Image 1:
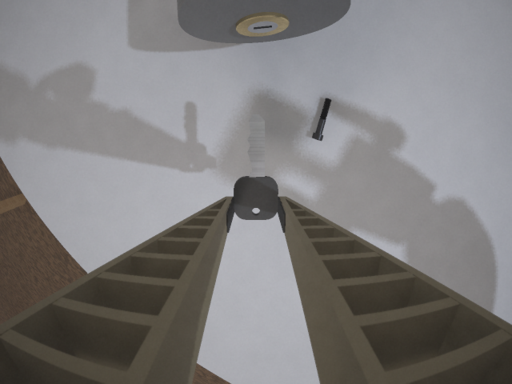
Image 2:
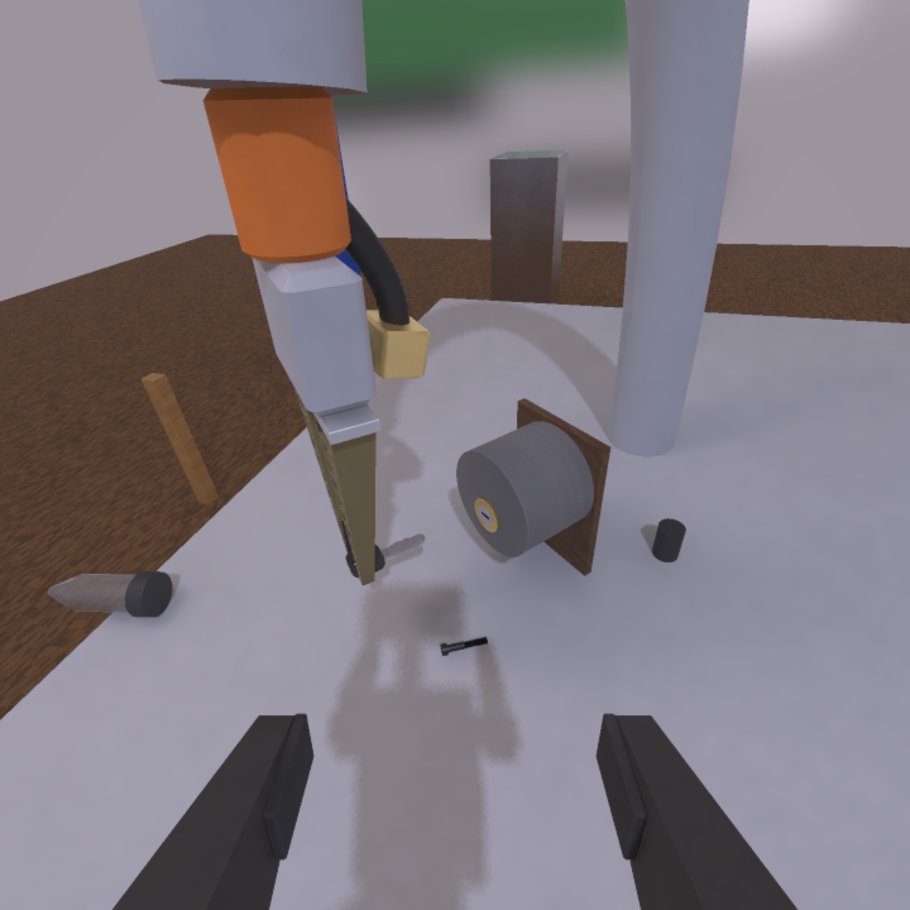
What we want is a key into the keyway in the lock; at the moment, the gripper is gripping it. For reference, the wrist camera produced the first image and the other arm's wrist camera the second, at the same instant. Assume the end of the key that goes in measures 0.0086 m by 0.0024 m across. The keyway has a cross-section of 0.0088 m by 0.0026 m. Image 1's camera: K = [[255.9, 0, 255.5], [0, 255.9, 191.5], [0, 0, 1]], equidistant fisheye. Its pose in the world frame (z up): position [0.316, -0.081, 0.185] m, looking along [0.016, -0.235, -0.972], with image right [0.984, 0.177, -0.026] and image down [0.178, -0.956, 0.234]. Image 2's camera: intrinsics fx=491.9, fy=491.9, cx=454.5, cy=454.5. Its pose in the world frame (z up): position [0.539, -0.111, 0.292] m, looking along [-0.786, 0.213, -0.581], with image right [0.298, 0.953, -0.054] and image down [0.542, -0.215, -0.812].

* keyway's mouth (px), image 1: (262, 27)
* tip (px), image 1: (255, 114)
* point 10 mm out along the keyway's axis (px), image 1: (265, 45)
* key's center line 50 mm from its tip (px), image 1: (256, 217)
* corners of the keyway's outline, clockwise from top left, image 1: (253, 27), (272, 25), (271, 27), (253, 29)
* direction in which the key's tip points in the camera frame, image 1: [-0.01, -0.97, -0.23]
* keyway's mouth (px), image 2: (485, 515)
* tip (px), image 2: (424, 536)
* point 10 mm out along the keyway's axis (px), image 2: (473, 521)
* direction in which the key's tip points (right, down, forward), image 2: [0.88, -0.31, 0.35]
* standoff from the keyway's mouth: 43 mm
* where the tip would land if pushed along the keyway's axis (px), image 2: (477, 508)
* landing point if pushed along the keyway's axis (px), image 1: (244, 29)
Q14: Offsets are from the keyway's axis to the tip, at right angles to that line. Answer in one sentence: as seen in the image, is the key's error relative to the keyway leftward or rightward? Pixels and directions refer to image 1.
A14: Its error is leftward.
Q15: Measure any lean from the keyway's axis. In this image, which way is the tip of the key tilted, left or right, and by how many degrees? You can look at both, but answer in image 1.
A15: Right, 7 degrees
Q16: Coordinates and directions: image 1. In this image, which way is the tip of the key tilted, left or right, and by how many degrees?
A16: Right, 7 degrees
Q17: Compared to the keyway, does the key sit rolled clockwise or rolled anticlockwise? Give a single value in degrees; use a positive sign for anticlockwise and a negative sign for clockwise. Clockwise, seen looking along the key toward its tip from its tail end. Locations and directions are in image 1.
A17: -2
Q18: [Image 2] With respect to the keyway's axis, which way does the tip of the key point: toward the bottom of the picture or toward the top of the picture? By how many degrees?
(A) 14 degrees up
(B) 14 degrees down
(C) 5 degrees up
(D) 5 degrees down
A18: D
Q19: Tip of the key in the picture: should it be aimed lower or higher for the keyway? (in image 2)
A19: higher
